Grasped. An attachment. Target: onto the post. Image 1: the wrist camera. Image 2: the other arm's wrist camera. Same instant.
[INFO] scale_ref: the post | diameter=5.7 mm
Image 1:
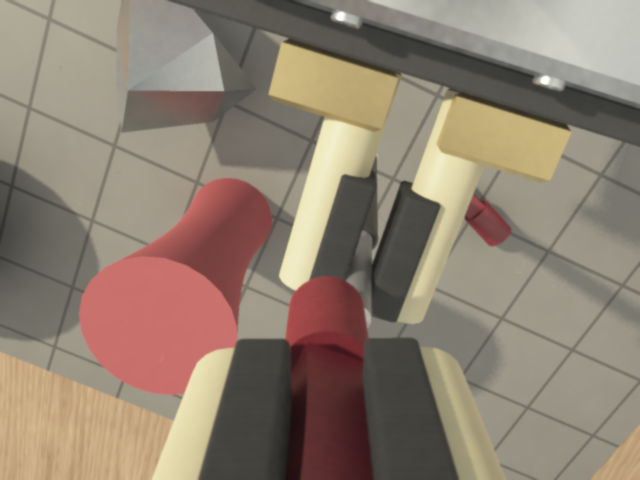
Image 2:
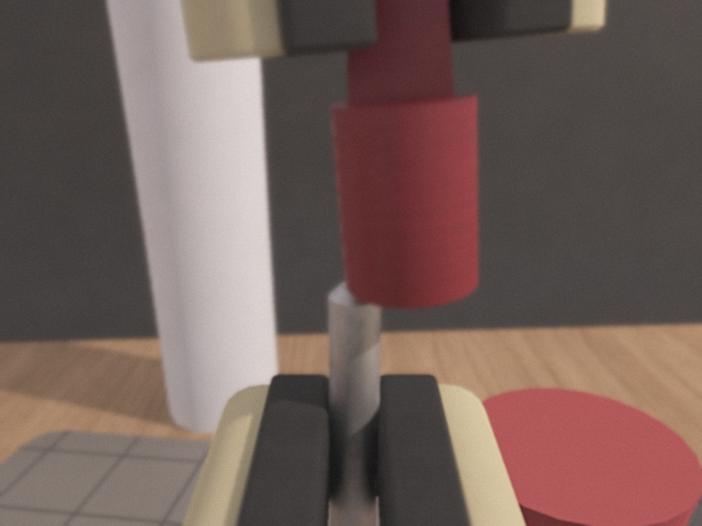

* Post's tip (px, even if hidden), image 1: (355, 322)
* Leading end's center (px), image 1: (326, 309)
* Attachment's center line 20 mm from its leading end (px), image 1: (327, 377)
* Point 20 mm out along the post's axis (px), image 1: (351, 391)
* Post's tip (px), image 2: (355, 285)
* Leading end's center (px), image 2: (411, 283)
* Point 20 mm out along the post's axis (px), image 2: (356, 89)
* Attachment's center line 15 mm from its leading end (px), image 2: (404, 137)
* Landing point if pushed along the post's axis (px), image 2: (411, 290)
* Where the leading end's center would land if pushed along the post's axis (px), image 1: (326, 307)
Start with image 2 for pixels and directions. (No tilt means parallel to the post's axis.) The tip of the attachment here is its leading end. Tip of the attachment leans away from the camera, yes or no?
Yes
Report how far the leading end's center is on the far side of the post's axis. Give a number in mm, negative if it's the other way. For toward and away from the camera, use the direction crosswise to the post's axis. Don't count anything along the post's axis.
-0.8
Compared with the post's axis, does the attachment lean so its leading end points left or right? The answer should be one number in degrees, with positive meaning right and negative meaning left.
5
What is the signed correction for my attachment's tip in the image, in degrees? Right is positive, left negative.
-5°
